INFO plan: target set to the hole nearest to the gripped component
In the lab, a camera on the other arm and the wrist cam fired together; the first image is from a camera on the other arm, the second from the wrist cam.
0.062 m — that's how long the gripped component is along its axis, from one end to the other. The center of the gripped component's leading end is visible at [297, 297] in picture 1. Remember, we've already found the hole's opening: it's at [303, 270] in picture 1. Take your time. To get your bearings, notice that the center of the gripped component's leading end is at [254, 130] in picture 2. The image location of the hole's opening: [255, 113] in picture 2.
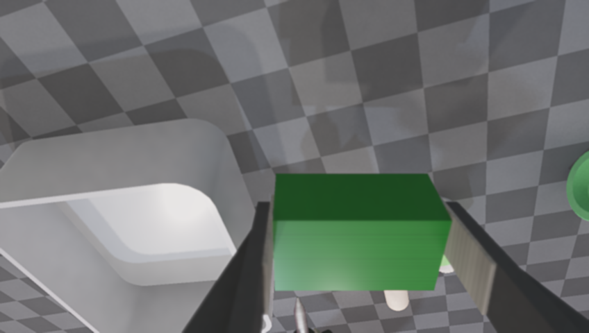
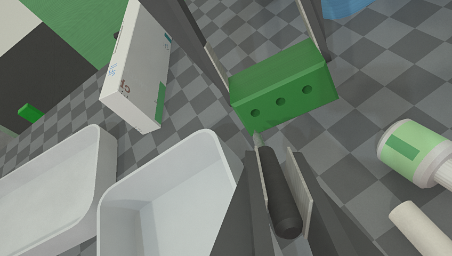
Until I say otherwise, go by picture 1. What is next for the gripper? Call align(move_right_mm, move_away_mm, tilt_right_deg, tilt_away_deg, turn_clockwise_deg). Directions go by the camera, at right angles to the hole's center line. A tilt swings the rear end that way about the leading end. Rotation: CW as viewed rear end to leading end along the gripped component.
align(1.9, 0.0, -7, 4, 0)
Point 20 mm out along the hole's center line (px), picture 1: [302, 310]
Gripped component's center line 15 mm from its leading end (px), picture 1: [302, 327]
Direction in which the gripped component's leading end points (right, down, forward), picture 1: [-0.12, -0.88, -0.45]
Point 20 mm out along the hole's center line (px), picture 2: [260, 138]
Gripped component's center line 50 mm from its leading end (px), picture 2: [281, 205]
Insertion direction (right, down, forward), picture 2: [-0.04, -0.61, 0.79]
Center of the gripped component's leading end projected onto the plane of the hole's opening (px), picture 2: [251, 114]
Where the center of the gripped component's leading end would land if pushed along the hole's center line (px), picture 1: [297, 270]

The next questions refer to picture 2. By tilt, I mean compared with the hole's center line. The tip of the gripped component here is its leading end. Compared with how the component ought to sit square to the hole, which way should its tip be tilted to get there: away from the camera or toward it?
Toward it

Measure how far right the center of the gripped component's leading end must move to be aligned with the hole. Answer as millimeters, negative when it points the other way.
1.8

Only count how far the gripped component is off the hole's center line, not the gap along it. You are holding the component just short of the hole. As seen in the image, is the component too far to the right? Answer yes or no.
No
